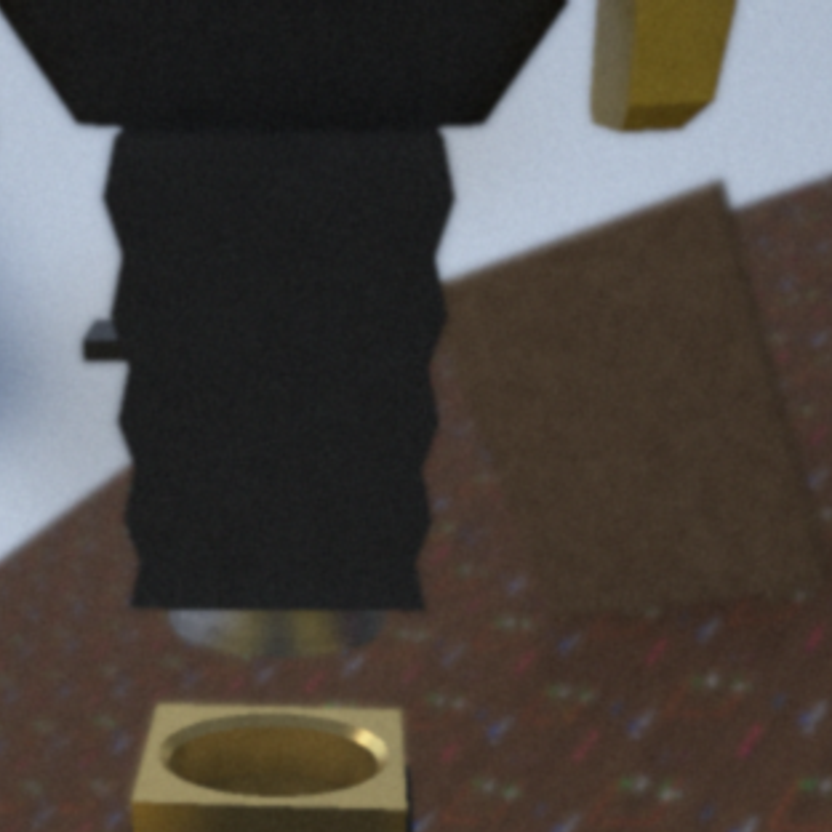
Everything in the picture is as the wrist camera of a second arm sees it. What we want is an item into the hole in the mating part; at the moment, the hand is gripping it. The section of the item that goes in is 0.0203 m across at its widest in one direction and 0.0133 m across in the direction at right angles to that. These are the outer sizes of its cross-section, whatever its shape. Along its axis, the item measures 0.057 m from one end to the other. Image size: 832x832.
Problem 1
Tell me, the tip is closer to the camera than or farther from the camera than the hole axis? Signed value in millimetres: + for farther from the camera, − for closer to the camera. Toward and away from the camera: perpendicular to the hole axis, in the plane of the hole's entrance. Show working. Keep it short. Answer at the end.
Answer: Tip at [278, 627], hole at [273, 753]
Gap along the axis ≈ 13.3 mm
Pushed straight in, it lands at [278, 749]
Its miss has a component of 3.4 px farther from the camera
Scale that way ≈ 5.25 px/mm
Offset = 3.4 / 5.25 = 0.6 mm
Answer: 0.6
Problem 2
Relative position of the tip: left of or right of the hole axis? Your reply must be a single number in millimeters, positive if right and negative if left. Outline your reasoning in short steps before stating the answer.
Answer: Tip at [278, 627], hole at [273, 753]
Gap along the axis ≈ 13.3 mm
Pushed straight in, it lands at [278, 749]
Its miss has a component of 5.0 px right
Scale that way ≈ 10.07 px/mm
Offset = 5.0 / 10.07 = 0.5 mm
Answer: 0.5
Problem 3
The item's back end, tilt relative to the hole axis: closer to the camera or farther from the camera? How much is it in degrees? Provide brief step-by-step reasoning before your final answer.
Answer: If it were straight, the item would be seen about 64° from end-on
It's seen about 66° from end-on
Its back end leans 66 - 64 = 2° farther from the camera, so its tip points closer to the camera
Answer: 2° farther
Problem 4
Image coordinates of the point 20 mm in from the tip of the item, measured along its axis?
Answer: [279, 410]
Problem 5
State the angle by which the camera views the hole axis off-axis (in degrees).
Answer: 59
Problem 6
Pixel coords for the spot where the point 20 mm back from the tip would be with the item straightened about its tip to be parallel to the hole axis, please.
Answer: [278, 412]
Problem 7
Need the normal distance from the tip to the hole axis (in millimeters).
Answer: 0.8
